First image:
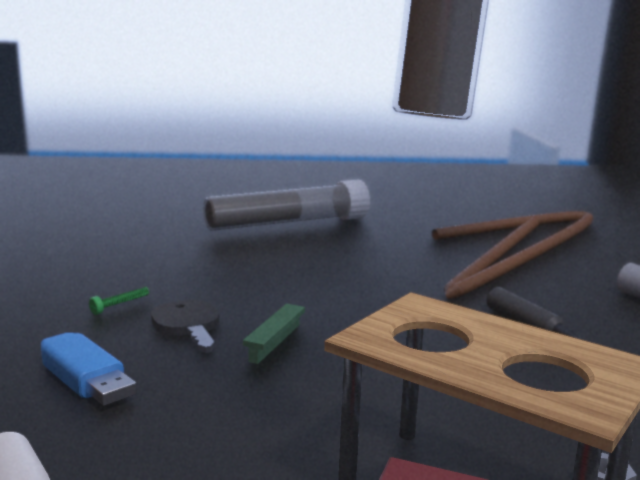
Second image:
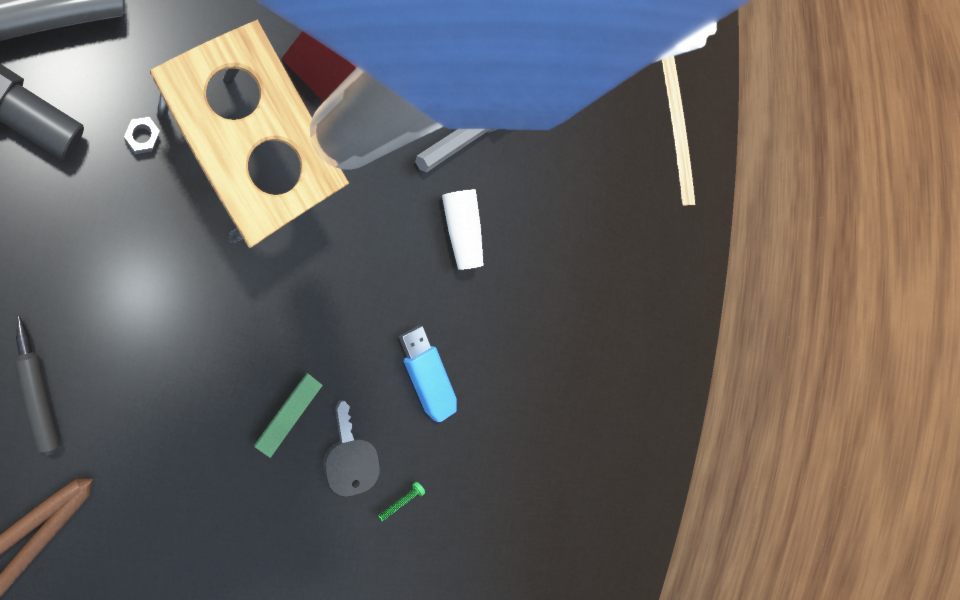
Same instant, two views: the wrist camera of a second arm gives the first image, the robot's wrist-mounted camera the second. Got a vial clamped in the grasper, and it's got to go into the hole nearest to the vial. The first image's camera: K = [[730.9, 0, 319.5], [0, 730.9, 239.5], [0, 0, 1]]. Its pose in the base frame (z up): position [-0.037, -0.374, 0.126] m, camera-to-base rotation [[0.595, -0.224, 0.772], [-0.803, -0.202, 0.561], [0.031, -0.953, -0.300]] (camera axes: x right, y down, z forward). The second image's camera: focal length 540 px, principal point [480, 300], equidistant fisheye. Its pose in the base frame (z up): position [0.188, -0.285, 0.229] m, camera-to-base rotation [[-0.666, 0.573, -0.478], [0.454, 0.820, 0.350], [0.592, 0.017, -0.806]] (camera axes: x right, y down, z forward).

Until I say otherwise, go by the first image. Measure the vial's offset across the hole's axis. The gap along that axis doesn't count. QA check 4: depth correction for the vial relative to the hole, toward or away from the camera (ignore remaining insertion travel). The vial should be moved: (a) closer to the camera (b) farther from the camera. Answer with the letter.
a
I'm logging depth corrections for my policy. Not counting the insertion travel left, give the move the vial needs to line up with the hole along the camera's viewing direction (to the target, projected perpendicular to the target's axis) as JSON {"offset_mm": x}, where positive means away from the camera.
{"offset_mm": -1.0}
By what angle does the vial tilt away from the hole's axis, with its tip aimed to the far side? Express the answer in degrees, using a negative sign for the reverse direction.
-5
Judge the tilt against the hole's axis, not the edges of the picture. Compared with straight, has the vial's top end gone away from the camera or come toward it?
Away
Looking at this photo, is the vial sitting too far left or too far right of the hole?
It's sitting too far left.
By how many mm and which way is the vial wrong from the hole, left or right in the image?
4.4 mm left
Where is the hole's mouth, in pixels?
[430, 333]
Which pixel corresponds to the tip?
[430, 115]
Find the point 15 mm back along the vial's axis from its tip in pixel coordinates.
[439, 52]
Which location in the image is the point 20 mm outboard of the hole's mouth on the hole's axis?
[436, 262]
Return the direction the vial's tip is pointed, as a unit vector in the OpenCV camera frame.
[-0.10, 0.97, 0.23]
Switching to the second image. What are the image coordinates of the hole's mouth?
[276, 166]
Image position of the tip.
[345, 133]
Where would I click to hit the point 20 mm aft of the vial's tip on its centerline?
[371, 114]
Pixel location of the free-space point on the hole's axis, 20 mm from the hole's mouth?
[292, 153]
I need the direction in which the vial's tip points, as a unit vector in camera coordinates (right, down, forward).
[-0.51, -0.06, 0.86]
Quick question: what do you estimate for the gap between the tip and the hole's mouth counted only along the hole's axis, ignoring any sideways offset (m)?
0.0572 m
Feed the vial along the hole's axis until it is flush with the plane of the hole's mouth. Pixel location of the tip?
[284, 175]
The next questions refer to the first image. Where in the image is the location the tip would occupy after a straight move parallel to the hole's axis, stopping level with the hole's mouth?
[414, 330]
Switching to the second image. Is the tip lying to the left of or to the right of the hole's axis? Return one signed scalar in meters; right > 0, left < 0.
0.0033
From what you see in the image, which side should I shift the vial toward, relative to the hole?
The left
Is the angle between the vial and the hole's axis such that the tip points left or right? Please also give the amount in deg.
Right, 5°
